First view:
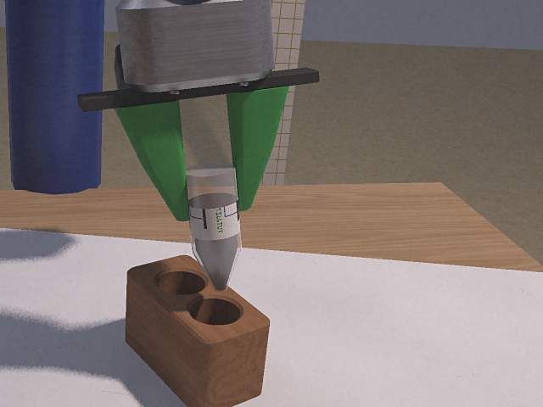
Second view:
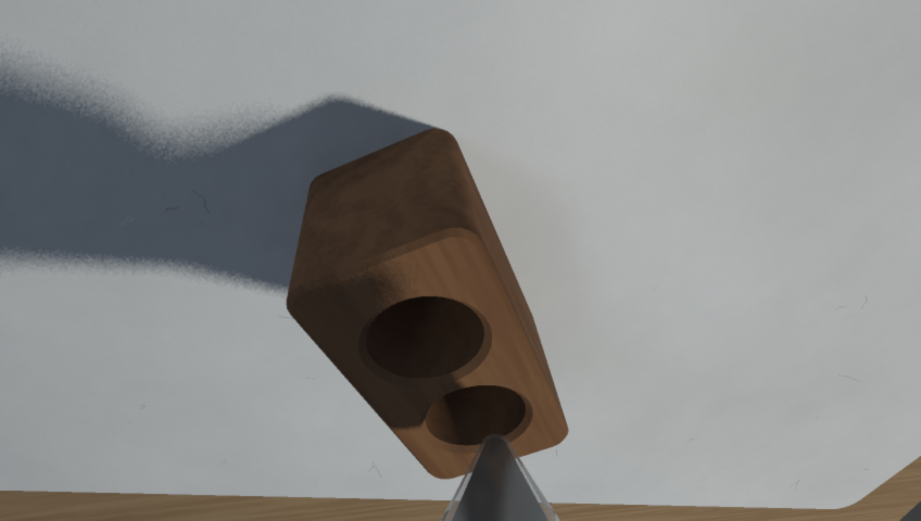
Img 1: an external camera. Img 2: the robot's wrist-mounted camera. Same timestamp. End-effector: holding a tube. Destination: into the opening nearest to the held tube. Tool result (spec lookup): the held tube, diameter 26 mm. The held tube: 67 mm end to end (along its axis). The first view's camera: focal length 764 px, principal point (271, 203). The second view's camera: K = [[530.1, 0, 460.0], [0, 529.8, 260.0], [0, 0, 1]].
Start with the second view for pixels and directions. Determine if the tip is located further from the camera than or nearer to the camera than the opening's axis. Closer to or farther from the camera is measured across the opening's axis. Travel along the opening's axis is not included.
Nearer
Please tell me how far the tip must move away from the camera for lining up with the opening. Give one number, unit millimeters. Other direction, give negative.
3.6
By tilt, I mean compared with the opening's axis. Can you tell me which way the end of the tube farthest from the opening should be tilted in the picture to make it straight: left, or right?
Right
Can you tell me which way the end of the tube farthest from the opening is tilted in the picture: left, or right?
Left
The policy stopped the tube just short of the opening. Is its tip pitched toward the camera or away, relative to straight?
Its tip is pitched away from the camera.
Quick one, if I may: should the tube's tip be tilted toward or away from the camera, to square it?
Toward
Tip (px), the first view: (220, 289)
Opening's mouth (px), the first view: (215, 309)
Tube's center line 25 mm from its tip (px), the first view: (216, 246)
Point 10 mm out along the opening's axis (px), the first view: (216, 293)
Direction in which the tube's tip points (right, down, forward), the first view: [0.06, 0.95, 0.31]
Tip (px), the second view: (495, 442)
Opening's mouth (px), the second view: (476, 421)
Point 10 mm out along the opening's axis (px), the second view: (482, 455)
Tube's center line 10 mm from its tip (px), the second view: (497, 477)
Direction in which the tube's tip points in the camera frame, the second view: [0.02, -0.51, 0.86]
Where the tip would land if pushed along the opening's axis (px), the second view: (489, 411)
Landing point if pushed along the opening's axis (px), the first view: (219, 304)
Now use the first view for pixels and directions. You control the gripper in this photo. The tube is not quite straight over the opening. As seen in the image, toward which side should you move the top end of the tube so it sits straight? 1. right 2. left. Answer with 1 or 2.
1
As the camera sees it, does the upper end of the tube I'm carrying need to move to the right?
Yes
